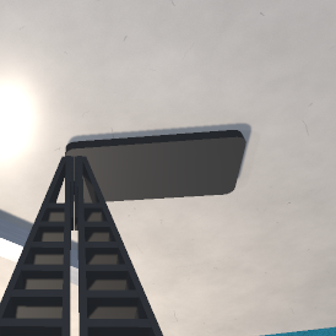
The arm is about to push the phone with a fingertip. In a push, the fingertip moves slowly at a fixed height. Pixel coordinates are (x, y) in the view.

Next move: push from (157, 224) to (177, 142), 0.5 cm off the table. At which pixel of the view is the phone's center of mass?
(152, 169)

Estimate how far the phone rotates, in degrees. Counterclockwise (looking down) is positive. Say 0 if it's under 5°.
38
